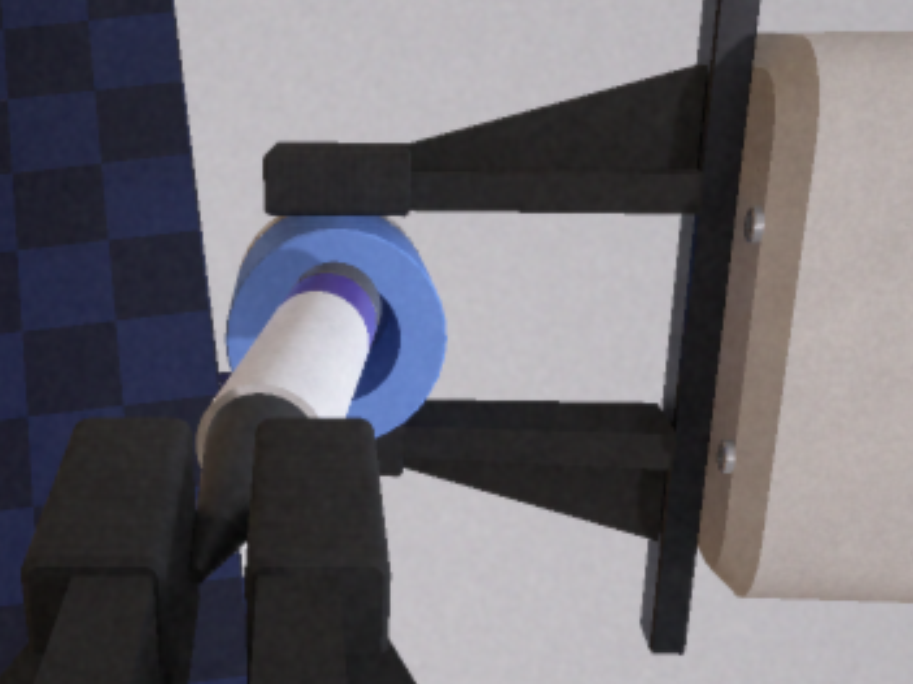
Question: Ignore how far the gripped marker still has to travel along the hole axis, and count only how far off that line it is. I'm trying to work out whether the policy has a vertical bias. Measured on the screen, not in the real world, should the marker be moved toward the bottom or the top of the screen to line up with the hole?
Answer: Bottom

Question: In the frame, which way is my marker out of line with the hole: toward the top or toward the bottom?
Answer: top

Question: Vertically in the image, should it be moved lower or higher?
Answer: Lower

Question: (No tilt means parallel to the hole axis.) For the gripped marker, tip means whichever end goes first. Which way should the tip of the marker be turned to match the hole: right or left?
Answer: Left

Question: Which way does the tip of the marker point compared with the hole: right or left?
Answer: Right
